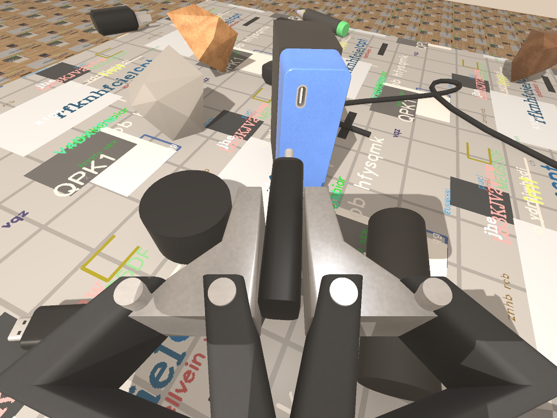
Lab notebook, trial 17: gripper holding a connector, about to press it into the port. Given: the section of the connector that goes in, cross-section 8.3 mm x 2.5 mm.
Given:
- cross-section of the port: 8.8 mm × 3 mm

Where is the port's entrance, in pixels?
(301, 96)
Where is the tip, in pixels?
(288, 158)
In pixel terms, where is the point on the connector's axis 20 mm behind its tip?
(285, 212)
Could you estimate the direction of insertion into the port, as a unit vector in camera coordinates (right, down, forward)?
[-0.09, -0.77, 0.63]
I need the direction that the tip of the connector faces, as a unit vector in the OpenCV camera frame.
[0.06, -0.81, 0.59]
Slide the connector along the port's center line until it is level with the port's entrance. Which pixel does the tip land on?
(277, 90)
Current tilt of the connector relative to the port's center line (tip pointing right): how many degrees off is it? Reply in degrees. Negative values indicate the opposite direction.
+9
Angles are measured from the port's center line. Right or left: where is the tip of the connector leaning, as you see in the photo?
right
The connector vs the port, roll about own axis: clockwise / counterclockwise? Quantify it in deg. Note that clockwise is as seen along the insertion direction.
3° counterclockwise
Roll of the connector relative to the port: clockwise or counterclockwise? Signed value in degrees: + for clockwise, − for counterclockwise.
-3
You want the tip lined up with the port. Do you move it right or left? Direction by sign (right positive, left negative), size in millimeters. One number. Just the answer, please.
+8.7
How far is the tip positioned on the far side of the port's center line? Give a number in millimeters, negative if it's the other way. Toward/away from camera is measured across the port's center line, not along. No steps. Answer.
-5.2
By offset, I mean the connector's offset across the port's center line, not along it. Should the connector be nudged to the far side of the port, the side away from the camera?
Yes
